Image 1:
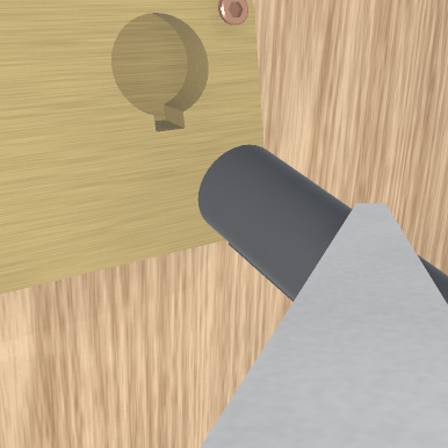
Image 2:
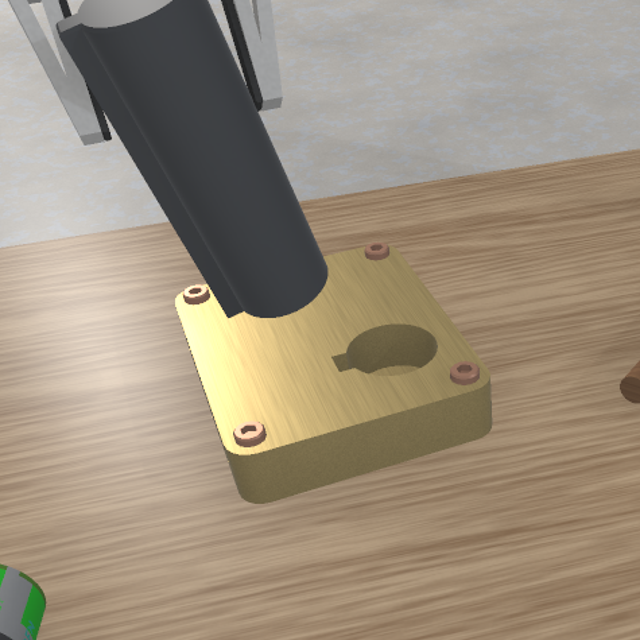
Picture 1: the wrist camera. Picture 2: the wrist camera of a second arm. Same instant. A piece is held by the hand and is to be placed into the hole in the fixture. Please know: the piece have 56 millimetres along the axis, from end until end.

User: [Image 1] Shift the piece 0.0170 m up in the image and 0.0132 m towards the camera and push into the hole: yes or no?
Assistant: No. Swing the piece's back end 9° up in the image and 12° towards the camera, pivoting on its tip. Then make that move, and guide it straight in.
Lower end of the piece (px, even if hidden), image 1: (239, 188)
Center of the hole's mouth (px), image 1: (162, 66)
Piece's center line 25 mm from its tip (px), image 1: (317, 249)
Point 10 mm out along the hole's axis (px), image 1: (180, 71)
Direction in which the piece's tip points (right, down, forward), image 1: [-0.67, -0.52, 0.53]
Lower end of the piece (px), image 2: (283, 285)
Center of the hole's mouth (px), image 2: (392, 349)
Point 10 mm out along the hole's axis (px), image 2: (387, 309)
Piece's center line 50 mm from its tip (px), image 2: (155, 35)
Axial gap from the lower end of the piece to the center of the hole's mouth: 0.0235 m
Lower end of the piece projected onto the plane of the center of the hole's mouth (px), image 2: (304, 383)
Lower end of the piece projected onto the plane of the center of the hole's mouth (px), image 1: (191, 163)

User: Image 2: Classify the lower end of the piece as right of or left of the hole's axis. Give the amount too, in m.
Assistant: Left, 0.0200 m

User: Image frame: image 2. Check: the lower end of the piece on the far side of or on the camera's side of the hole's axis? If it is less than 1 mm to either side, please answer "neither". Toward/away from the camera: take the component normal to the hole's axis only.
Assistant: Camera's side

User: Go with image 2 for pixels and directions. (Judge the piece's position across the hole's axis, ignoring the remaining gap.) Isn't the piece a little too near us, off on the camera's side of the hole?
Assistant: Yes

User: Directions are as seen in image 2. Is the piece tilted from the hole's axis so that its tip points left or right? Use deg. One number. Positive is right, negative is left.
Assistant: 12

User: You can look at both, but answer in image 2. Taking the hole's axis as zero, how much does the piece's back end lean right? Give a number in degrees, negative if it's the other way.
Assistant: -12
